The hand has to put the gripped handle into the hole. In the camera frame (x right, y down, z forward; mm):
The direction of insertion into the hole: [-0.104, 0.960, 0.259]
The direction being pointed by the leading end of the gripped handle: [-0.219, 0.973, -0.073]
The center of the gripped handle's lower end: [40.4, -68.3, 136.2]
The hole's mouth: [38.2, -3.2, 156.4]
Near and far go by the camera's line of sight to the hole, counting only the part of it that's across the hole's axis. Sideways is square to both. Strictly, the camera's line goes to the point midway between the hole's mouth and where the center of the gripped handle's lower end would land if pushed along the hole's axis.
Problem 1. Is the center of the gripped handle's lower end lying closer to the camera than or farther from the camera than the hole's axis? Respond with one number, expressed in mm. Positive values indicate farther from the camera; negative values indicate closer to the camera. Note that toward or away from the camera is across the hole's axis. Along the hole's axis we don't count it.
-3.7
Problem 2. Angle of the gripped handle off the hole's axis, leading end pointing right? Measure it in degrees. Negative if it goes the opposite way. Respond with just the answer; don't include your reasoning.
-2
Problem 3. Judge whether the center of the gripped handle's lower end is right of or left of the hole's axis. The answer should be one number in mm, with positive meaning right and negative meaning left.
-4.0
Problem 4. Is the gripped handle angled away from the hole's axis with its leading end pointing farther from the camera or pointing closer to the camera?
closer
